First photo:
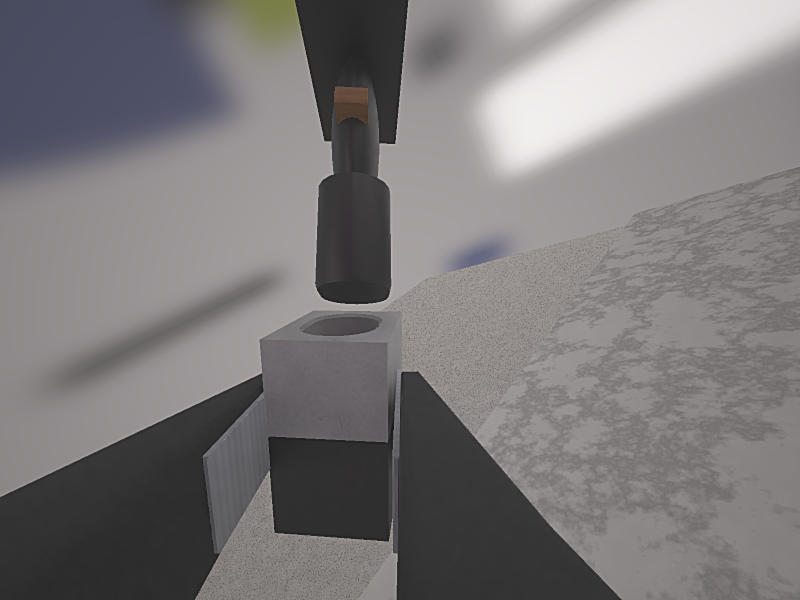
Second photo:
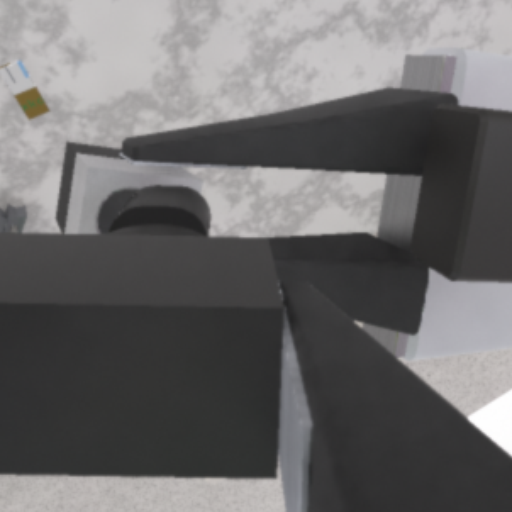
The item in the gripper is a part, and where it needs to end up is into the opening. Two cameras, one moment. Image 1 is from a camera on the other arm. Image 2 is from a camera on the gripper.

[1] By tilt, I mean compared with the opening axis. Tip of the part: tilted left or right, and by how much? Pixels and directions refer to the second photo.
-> Right by 22.0°
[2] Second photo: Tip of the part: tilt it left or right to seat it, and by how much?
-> Left by 22.0°
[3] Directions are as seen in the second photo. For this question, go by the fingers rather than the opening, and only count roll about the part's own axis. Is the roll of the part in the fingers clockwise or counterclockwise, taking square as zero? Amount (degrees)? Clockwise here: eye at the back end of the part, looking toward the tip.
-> Clockwise, 0.8 deg
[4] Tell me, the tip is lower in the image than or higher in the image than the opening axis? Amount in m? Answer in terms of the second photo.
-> Higher, 0.0031 m
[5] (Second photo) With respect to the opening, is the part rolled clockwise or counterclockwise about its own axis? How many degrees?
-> Counterclockwise, 10.0 deg
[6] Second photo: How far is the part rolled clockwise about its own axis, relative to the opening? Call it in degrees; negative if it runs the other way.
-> -10.0
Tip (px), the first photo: (354, 294)
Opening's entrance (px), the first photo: (343, 323)
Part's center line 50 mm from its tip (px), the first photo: (356, 105)
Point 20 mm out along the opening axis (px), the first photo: (340, 240)
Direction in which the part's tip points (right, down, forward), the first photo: [0.02, 0.98, -0.20]
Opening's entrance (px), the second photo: (140, 220)
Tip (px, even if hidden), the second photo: (168, 215)
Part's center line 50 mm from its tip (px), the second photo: (140, 286)
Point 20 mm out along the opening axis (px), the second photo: (160, 242)
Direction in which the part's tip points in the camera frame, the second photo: [0.00, -0.20, 0.98]
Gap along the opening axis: 0.0080 m
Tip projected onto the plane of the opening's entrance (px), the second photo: (160, 207)
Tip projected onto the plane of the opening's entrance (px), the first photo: (355, 328)
